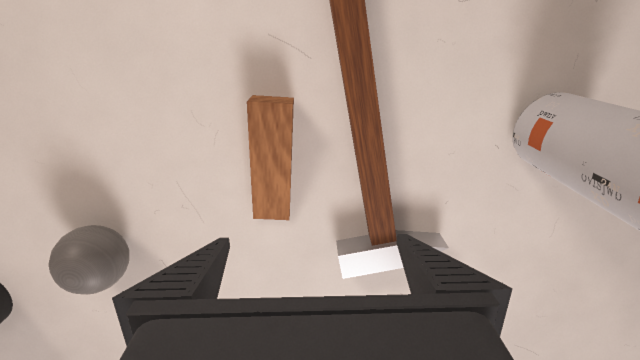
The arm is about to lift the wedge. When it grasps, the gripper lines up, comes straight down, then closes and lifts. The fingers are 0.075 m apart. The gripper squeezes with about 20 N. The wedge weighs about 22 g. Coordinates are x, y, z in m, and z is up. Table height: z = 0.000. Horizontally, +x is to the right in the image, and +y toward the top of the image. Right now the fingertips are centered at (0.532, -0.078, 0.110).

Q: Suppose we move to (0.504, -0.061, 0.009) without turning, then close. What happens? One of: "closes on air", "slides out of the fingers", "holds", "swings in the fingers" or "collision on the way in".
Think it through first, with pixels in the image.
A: Open fingertips: (216, 141) and (324, 139)
Their height above the table: 0.009 m
Way in: clear.
The fingers overlap it by 0.010 m from their tips.
Width at the pads: 0.028 m
Once gripped, the pads press on it head-on.
Weight: about 22 g
Center of mass: (271, 148), 0.007 m horizontally from the middle of where it's gripped
The pads can hold that.
Answer: holds

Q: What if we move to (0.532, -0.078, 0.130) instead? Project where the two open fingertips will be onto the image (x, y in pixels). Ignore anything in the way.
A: (218, 271) and (408, 267)

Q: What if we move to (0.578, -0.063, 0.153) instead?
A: (338, 276) and (568, 271)
